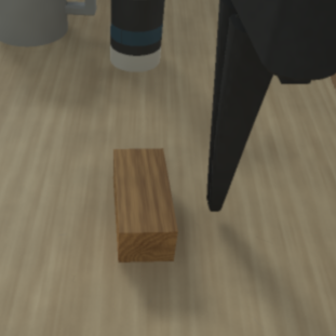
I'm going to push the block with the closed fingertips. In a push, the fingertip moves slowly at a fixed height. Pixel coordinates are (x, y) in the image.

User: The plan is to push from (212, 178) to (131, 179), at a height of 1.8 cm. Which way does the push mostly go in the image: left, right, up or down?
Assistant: left

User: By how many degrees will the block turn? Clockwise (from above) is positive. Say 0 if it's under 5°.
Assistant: -32
